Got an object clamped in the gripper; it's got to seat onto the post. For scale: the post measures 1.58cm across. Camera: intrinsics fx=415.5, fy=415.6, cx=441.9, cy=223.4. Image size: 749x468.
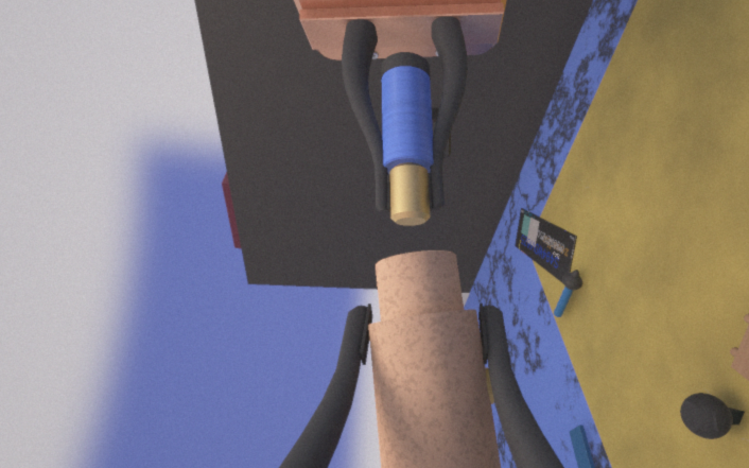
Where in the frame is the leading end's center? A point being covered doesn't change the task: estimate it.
[416, 260]
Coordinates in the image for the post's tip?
[410, 221]
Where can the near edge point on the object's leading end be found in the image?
[415, 251]
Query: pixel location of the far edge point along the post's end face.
[410, 225]
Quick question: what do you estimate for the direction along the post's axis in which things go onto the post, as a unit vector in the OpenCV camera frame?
[-0.05, -0.96, 0.27]
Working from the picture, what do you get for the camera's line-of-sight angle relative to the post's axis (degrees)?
74
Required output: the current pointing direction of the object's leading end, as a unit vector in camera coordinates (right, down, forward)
[-0.14, -0.95, 0.27]
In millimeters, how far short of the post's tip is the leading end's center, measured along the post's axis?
25.4 mm
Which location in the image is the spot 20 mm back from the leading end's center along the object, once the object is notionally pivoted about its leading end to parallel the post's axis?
[418, 338]
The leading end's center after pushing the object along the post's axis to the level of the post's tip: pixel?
[412, 171]
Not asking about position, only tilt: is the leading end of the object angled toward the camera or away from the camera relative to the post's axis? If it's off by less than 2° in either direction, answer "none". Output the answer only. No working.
none
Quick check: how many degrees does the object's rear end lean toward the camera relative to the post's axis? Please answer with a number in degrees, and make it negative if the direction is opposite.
0
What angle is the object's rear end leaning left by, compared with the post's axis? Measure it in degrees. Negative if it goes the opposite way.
-5
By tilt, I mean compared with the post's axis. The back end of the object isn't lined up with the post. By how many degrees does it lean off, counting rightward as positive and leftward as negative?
+5°
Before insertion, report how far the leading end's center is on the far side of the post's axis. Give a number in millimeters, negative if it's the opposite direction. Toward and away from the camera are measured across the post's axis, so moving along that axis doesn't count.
-51.6
